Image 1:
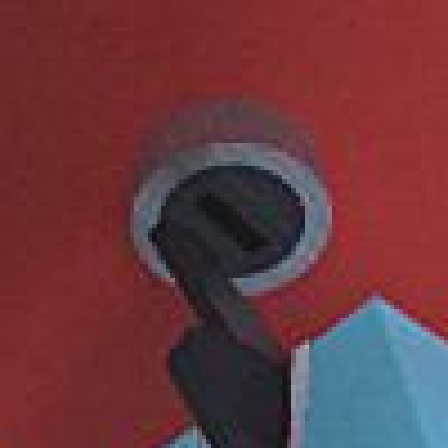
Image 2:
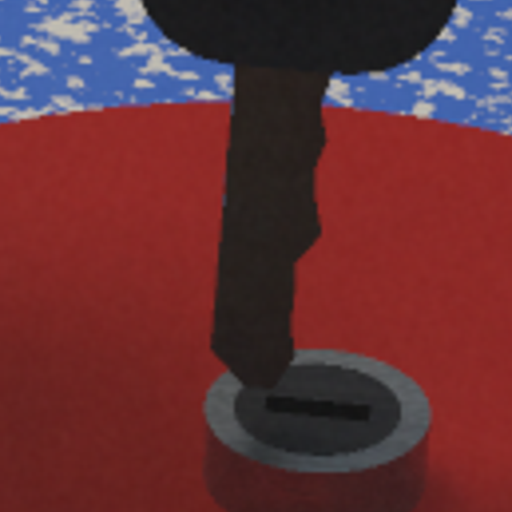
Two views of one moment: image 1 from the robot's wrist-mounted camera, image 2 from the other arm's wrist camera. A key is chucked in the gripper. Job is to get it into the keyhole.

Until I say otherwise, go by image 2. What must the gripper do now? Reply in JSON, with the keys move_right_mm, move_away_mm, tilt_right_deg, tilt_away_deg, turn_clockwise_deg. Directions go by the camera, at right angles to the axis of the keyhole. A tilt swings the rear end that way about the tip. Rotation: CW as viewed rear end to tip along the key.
{"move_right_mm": 5.2, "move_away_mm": 2.3, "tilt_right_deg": -3, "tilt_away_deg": -19, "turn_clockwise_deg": 10}
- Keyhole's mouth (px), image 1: [231, 222]
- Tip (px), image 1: [178, 233]
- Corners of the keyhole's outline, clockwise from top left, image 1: [191, 201], [211, 188], [271, 242], [250, 255]
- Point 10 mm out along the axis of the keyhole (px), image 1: [237, 290]
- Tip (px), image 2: [258, 384]
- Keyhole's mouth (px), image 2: [317, 408]
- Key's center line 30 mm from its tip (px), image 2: [290, 36]
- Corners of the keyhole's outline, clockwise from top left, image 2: [267, 395], [372, 406], [368, 422], [263, 411]
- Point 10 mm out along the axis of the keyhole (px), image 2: [322, 311]
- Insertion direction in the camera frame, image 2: [-0.04, 0.82, 0.57]
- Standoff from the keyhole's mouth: 4 mm
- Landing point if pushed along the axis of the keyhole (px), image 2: [257, 420]
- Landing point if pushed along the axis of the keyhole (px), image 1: [177, 208]

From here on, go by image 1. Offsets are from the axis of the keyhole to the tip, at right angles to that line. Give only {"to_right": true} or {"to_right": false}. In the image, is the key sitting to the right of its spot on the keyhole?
{"to_right": false}

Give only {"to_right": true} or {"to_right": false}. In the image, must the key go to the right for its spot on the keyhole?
{"to_right": true}
